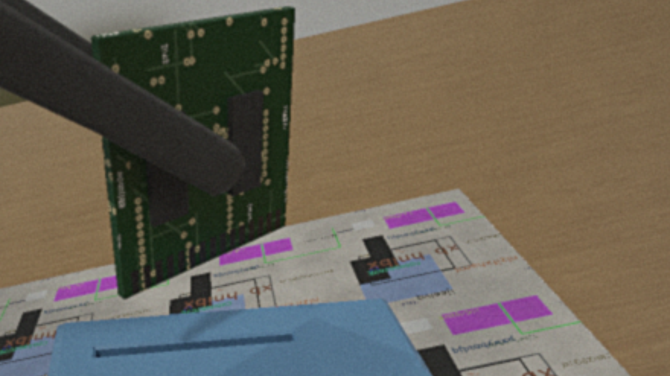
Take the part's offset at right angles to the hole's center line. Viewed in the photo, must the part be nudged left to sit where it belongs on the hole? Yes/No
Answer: Yes

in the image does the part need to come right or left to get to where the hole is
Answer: left

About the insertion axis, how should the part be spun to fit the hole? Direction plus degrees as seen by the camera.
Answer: CW 35°

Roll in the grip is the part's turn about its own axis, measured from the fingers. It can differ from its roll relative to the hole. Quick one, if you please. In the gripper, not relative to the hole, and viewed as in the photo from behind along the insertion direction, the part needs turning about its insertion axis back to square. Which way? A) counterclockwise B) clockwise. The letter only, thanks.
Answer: B

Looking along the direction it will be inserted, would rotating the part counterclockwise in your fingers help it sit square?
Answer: No
